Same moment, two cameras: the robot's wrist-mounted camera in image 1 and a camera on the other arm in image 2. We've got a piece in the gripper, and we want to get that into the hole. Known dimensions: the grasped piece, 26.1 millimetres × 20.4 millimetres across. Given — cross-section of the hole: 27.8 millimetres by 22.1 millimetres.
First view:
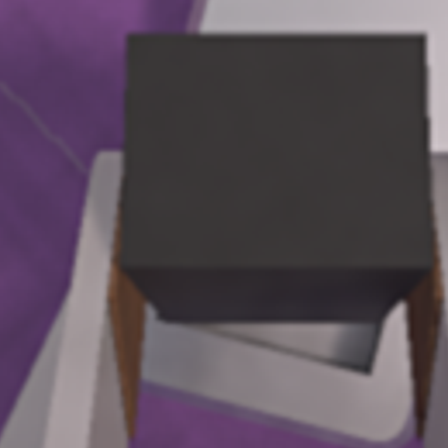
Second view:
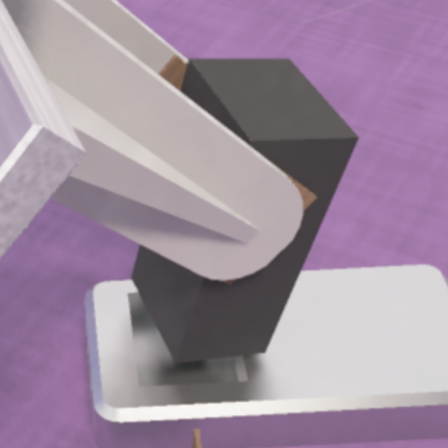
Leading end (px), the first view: (273, 239)
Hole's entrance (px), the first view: (285, 261)
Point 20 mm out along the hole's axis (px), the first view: (287, 271)
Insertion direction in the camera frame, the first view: [0.00, 0.07, 1.00]
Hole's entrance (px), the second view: (185, 334)
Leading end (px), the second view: (196, 314)
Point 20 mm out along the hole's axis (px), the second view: (192, 261)
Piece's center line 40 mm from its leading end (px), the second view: (254, 146)
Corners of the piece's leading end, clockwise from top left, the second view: (130, 278), (215, 271), (265, 353), (175, 363)
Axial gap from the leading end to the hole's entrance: 3.5 mm
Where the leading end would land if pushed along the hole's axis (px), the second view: (195, 326)
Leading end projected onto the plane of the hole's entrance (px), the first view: (273, 238)

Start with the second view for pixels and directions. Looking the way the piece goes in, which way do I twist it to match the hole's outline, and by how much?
Clockwise, 14.7°

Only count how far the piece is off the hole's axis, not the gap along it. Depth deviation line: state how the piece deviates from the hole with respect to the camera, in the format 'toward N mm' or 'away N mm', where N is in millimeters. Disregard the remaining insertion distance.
away 2.7 mm

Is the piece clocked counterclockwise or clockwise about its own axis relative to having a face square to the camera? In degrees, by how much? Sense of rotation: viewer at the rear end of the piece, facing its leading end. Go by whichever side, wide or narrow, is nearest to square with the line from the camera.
Counterclockwise, 35.1 degrees

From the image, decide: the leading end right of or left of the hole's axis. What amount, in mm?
Right, 2.0 mm

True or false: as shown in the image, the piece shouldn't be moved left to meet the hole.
False

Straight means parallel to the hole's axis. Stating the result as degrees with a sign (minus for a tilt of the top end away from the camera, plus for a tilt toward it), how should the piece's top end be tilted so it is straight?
+4.5°

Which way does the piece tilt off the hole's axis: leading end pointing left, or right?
Left

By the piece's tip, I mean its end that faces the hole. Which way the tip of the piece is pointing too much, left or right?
It points too much to the left.

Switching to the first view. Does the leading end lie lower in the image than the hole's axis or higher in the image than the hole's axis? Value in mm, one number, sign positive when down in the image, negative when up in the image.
-2.9

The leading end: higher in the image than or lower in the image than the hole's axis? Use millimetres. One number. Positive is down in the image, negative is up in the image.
-2.9
